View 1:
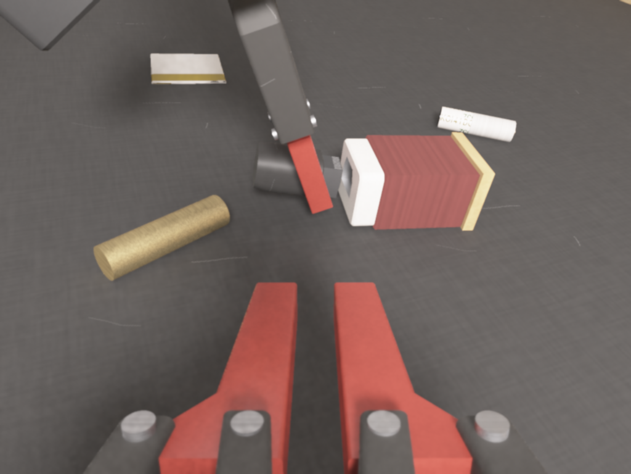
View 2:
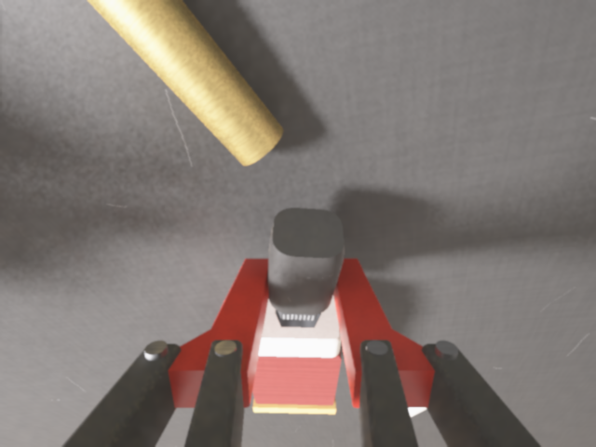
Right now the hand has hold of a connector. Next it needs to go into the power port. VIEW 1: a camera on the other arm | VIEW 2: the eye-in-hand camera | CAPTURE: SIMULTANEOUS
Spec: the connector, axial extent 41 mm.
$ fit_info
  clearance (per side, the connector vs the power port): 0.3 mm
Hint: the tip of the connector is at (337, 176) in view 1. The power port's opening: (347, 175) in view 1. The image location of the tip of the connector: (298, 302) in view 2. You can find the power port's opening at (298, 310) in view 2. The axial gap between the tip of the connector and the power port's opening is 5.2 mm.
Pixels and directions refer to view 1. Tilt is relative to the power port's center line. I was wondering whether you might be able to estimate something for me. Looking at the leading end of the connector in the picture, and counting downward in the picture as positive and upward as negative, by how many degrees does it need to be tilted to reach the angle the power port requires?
-8°
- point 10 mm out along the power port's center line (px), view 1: (328, 176)
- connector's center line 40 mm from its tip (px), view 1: (258, 165)
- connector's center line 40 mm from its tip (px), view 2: (307, 234)
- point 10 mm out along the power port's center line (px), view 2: (298, 294)
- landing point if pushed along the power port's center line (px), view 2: (298, 310)
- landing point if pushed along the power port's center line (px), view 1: (347, 176)
